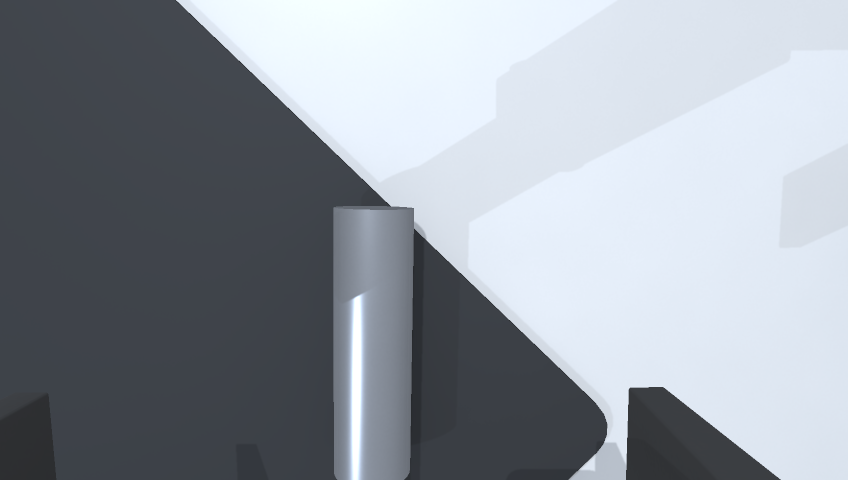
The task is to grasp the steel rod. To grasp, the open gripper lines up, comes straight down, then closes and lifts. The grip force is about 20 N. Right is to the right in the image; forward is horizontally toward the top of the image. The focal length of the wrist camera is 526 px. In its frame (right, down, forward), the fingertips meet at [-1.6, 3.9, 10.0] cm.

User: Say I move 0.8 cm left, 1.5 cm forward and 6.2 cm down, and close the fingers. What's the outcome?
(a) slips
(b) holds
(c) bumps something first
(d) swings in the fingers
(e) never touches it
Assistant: b

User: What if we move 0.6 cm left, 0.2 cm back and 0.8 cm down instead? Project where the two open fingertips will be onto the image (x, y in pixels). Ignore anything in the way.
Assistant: [51, 439] and [581, 435]
